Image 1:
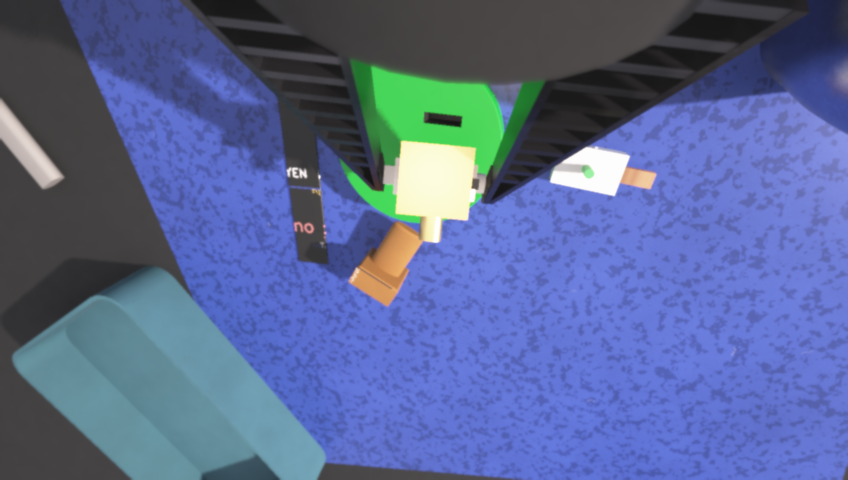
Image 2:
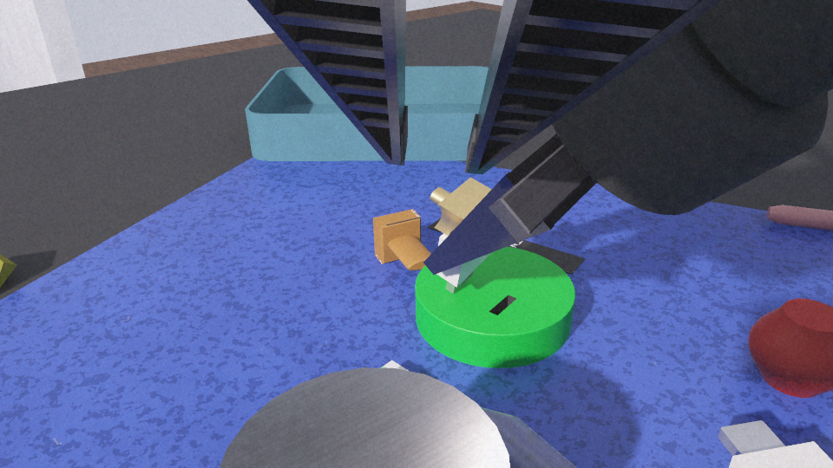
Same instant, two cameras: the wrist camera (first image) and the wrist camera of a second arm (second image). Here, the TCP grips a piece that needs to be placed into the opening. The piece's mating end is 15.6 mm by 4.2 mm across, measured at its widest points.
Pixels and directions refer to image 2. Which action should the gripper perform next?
Tilt the piece's back end 8 deg left and 16 deg to the far side, pivoting on its leading end. Shift the piece 19.9 mm right and 13.2 mm to the near side. Then guide it straight in.

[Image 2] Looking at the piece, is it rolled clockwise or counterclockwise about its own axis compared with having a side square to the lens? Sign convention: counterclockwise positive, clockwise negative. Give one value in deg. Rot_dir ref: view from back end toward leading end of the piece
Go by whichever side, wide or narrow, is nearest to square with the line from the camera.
-26

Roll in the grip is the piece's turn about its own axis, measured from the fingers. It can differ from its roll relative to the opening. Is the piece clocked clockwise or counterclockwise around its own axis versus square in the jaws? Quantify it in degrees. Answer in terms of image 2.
1 deg counterclockwise
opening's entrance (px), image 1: [442, 119]
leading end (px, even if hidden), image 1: [435, 176]
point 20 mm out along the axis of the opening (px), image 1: [433, 127]
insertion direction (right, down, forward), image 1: [0.21, -0.41, 0.89]
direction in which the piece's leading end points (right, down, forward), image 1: [0.03, -0.18, 0.98]
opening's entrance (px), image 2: [503, 304]
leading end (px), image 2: [459, 282]
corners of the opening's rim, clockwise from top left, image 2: [488, 311], [508, 294], [517, 298], [497, 315]
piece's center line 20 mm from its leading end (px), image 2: [465, 253]
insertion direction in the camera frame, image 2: [0.01, 0.87, 0.49]
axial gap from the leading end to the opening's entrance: 1.9 mm
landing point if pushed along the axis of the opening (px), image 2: [459, 285]
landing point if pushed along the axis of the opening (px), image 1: [436, 175]

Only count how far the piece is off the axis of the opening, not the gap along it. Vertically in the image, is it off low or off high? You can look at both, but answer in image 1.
Low

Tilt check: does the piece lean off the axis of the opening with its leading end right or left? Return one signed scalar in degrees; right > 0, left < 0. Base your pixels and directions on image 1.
-10

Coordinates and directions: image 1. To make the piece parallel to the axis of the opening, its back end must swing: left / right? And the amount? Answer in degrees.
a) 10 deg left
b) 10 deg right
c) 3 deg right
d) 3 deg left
a
